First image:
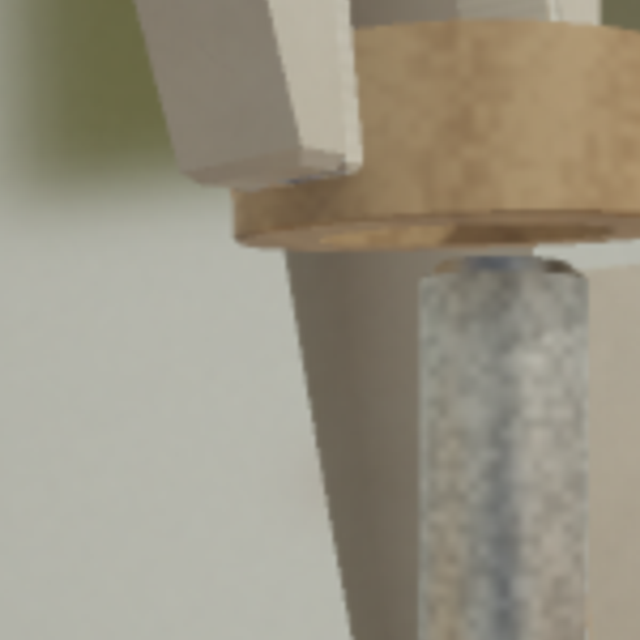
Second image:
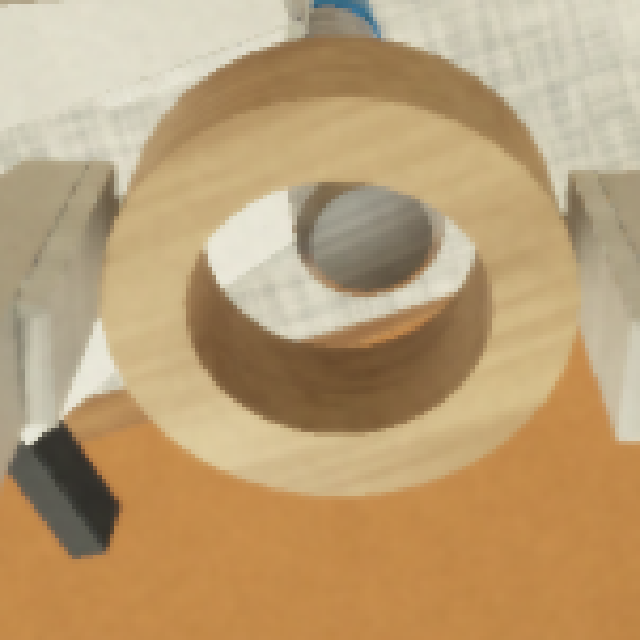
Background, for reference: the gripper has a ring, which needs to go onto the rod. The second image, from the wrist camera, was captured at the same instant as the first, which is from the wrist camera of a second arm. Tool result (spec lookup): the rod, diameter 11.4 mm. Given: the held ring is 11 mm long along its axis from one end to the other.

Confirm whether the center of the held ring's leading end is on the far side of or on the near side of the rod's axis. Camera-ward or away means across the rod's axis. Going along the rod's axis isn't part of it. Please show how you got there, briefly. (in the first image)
The first image: leading end at (468, 235), rod at (504, 265)
The second image: leading end at (340, 234), rod at (372, 239)
Let g be the gap along the axis, d the offset away from the first image's camera, and s the offset to the right in the first image
s ≈ -2.4 mm
In the first image it looks 2.0 mm out along the axis: 0.99 g - 0.15 d = 2.0
In the second image it looks -2.1 mm across the axis (right is positive): 0.98 d + 0.19 s = -2.1
Solving: g = 1.8 mm, d = -1.7 mm
So: near side
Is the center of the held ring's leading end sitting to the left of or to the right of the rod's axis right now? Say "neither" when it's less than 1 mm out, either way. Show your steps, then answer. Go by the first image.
Leading end at (468, 235), rod at (504, 265)
Gap along the axis ≈ 1.8 mm
Pushed straight on, it lands at (468, 261)
Its miss has a component of 36.4 px left
Scale that way ≈ 14.92 px/mm
Offset = 36.4 / 14.92 = 2.4 mm
So: left
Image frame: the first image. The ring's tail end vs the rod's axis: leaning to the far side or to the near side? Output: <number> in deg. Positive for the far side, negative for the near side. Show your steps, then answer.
Leading end at (468, 235)
10 mm back along its center line: (463, 88)
If it were straight, that would be at (469, 91)
The difference has a component of 4.2 px to the near side
At about 4.14 px/mm, that's 4.2 / 4.14 = 1.0 mm
Its tail end leans asin(1.0 / 10) = 6° that way, so its leading end points to the far side
So: -6
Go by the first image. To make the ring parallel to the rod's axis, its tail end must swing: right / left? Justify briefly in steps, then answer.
Leading end at (468, 235)
10 mm back along its center line: (463, 88)
If it were straight, that would be at (469, 91)
The difference has a component of 5.3 px left
At about 14.85 px/mm, that's 5.3 / 14.85 = 0.4 mm
Its tail end leans asin(0.4 / 10) = 2° that way, so its leading end points right
So: right
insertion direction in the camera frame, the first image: [0.00, 1.00, 0.00]
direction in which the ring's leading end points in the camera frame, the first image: [0.03, 0.99, 0.10]
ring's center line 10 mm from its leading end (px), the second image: (339, 308)
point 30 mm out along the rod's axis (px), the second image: (439, 500)
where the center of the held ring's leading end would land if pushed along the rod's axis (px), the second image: (338, 223)
